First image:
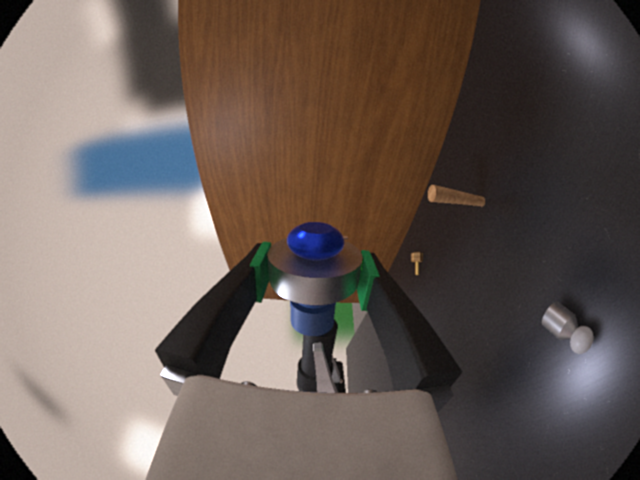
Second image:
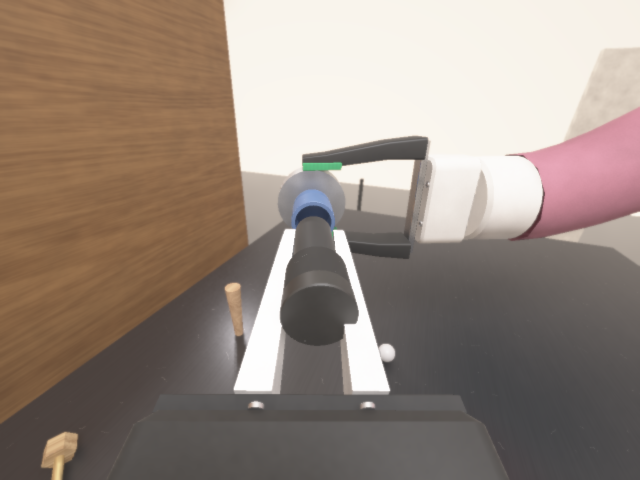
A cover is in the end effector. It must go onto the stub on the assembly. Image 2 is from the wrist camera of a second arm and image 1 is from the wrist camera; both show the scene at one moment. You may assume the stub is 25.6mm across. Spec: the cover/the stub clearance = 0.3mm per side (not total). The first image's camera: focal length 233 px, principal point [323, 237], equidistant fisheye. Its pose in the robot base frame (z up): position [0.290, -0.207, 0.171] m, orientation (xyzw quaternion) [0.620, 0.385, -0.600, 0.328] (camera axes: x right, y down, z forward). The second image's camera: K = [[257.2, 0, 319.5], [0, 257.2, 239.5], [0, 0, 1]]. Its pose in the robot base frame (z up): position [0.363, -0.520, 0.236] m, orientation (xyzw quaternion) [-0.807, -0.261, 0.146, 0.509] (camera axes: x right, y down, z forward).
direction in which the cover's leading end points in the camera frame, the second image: [0.05, 0.46, -0.89]
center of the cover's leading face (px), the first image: [312, 321]
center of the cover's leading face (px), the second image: [313, 222]
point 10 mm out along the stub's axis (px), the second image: [312, 227]
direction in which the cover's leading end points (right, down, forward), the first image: [-0.06, 0.92, 0.38]
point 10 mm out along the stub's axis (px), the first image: [322, 315]
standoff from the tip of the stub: 3.3 mm
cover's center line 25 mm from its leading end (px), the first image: [313, 294]
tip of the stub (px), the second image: [313, 233]
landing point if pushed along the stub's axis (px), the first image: [311, 324]
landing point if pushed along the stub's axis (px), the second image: [313, 224]
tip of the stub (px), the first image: [321, 324]
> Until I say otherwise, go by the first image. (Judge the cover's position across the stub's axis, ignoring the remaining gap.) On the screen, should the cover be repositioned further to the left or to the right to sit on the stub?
It should be repositioned further to the right.
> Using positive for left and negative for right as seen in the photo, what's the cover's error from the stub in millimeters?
+6.8 mm
